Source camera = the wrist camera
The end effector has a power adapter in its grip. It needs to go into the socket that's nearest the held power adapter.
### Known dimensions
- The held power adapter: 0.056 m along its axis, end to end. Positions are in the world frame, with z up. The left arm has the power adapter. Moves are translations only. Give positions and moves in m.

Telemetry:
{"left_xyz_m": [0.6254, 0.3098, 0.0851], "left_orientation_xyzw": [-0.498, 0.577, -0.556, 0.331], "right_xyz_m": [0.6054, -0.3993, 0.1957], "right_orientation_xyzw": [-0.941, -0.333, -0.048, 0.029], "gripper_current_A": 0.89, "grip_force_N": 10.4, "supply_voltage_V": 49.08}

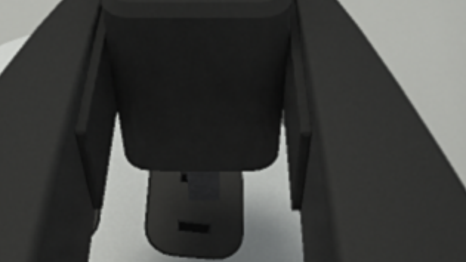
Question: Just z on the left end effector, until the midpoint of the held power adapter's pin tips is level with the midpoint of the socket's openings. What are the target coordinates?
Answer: [0.6254, 0.3098, 0.0702]
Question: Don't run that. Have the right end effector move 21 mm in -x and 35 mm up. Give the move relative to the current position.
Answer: [-0.0210, 0.0000, 0.0350]
